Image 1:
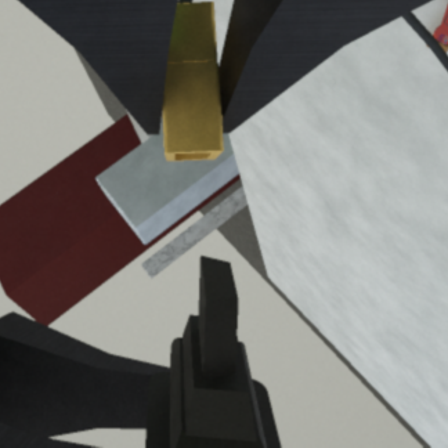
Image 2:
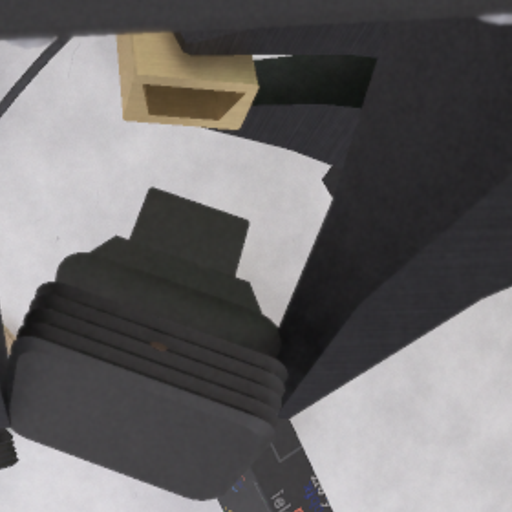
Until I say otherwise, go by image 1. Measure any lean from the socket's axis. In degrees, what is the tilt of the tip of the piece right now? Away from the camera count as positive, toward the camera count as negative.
-20°
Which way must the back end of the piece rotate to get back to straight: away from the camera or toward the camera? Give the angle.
Toward the camera, 20°
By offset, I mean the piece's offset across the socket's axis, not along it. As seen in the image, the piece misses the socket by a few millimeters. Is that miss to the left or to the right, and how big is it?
To the right, 5.2 mm
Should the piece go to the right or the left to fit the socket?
It should go to the left.
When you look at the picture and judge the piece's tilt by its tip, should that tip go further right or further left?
The tip should go further left.
